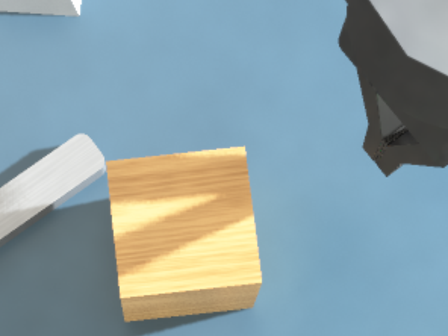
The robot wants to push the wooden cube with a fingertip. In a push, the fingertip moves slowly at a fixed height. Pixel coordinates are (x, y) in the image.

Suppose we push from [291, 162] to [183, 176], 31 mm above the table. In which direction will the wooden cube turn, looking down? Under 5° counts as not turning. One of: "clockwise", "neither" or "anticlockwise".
anticlockwise
